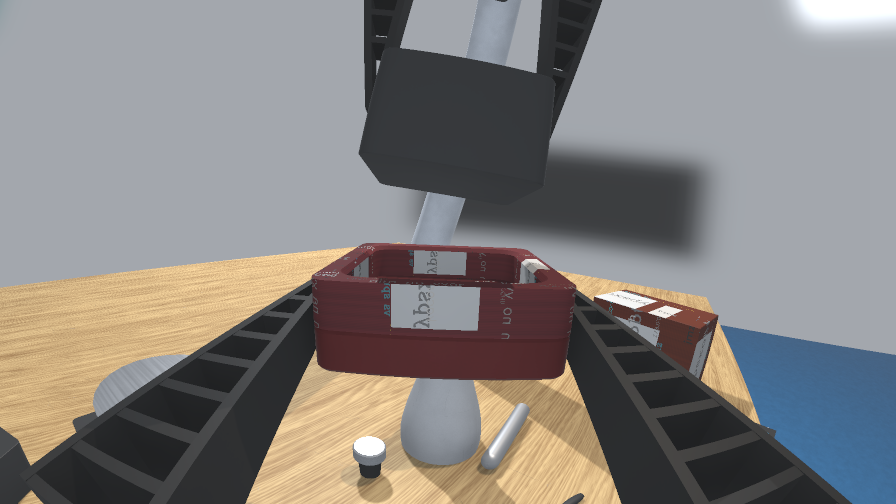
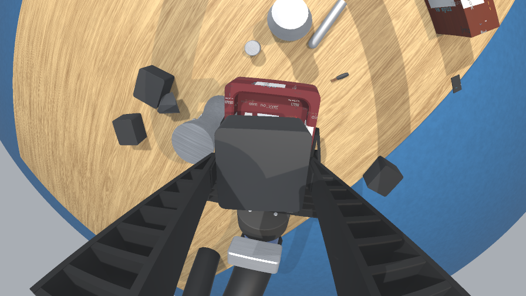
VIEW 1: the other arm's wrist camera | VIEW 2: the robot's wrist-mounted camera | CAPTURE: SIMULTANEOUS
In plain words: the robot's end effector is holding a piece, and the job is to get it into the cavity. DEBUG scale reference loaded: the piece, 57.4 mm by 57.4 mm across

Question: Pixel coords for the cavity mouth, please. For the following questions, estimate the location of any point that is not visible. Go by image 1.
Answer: (444, 259)
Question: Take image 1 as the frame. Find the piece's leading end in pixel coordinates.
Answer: (447, 183)
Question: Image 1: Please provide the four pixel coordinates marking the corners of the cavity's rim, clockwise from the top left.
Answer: (339, 274), (378, 245), (512, 250), (548, 282)
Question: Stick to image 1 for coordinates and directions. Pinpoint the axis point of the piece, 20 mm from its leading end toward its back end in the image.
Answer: (456, 132)
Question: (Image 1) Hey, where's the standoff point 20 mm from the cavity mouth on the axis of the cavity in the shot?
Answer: (446, 208)
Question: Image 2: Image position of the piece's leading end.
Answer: (262, 152)
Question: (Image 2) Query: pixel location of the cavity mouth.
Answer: (268, 131)
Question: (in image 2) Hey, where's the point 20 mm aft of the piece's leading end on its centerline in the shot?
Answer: (262, 163)
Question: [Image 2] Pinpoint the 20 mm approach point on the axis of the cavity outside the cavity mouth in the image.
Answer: (265, 141)
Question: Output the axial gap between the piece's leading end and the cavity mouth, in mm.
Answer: 29.1
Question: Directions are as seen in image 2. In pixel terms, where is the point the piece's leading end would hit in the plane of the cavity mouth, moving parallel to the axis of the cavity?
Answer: (267, 136)
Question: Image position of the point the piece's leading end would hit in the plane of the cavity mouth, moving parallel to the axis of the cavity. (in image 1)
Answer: (444, 262)
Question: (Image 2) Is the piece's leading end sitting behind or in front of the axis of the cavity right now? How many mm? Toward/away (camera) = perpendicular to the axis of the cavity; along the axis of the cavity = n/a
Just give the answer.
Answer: 4.7 mm behind
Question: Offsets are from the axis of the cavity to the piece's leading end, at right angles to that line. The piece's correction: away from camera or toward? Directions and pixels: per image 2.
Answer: Toward the camera.
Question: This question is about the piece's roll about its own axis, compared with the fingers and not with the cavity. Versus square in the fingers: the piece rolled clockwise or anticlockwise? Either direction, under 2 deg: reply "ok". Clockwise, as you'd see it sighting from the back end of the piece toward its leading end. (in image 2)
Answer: ok
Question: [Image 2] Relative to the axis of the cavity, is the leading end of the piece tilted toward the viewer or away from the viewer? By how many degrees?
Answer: 10.0 deg away
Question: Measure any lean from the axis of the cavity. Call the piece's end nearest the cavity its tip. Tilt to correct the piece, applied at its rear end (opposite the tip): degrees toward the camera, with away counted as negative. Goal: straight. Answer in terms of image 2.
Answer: -10.0°
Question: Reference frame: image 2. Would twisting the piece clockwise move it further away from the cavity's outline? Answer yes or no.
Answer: No
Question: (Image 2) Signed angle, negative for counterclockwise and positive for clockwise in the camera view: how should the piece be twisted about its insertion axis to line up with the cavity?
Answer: 2.4°
